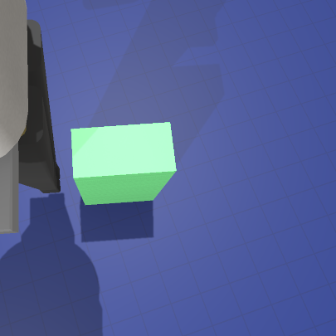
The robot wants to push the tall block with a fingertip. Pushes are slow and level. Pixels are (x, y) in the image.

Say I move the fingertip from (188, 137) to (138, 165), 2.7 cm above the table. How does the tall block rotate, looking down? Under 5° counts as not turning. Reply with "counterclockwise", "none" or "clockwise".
none

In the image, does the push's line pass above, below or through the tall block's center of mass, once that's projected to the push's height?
Through it

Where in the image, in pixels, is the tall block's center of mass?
(119, 171)
